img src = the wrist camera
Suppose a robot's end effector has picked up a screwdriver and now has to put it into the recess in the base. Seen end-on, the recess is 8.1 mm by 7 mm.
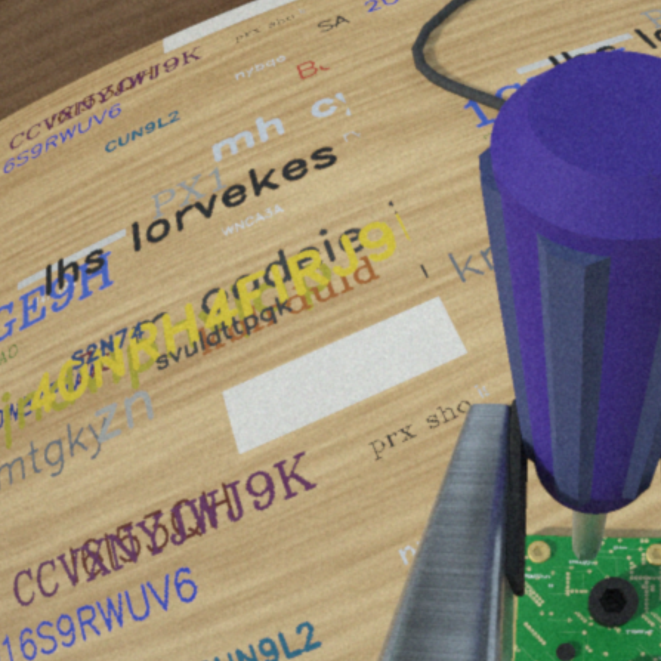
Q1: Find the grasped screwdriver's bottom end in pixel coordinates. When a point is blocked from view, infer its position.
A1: (586, 549)
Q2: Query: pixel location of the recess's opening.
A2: (613, 600)
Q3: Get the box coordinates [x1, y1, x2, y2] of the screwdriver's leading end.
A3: [574, 539, 597, 559]
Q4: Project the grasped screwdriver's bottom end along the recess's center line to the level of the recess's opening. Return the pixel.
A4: (585, 558)
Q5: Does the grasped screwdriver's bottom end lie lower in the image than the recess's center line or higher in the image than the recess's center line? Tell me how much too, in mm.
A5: 12.2 mm higher
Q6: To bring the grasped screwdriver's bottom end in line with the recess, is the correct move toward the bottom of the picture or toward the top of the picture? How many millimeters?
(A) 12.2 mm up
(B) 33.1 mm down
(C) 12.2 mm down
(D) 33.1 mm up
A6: C
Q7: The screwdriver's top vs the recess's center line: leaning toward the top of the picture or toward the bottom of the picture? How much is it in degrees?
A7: 0°
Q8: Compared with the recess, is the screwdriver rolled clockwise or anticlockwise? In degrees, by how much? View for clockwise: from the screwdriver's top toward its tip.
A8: 2° anticlockwise
